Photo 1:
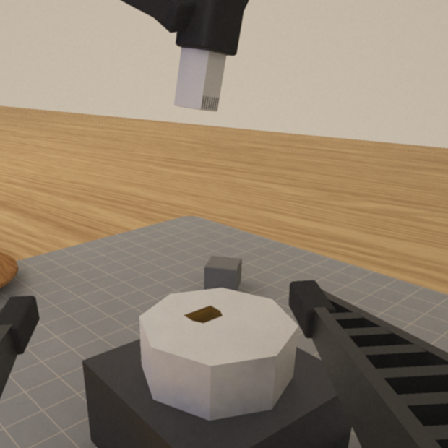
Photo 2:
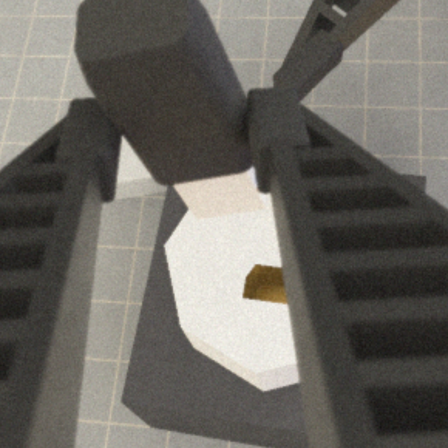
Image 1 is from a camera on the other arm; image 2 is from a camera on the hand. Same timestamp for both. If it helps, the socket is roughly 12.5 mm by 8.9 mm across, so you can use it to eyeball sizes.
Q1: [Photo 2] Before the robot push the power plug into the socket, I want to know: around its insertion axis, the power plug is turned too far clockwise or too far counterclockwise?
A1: Too far counterclockwise
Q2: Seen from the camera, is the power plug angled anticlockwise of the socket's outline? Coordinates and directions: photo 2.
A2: Yes
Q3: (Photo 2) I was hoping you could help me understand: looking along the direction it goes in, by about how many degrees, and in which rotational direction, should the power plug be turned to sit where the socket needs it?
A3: 13.0° clockwise
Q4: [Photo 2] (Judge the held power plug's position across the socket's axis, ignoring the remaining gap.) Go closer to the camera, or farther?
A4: Farther.
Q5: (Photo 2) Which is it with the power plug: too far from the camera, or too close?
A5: Too close to the camera, 5 mm.
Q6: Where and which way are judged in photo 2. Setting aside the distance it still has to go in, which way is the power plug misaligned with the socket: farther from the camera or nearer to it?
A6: Nearer
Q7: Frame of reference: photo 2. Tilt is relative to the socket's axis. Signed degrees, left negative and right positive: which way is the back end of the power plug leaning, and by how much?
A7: -6.6°
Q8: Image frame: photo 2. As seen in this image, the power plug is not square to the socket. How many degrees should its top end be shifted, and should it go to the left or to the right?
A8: 6.6 degrees, to the right
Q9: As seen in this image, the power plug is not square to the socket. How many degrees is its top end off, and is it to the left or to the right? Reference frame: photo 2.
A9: 6.6 degrees, to the left
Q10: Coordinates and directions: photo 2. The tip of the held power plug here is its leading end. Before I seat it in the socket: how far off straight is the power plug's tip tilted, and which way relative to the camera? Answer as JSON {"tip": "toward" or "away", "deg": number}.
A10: {"tip": "toward", "deg": 6.2}
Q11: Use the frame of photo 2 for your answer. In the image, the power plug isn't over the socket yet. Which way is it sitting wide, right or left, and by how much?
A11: Left, 2 mm
